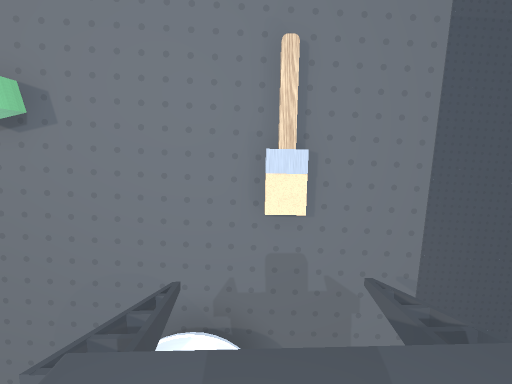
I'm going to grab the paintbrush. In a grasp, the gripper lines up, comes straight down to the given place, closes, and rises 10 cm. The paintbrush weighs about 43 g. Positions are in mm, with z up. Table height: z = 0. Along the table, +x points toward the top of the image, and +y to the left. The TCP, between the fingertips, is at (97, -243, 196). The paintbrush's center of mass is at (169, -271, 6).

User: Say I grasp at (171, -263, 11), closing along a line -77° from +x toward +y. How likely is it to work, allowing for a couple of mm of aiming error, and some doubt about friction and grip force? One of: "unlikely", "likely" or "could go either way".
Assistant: could go either way
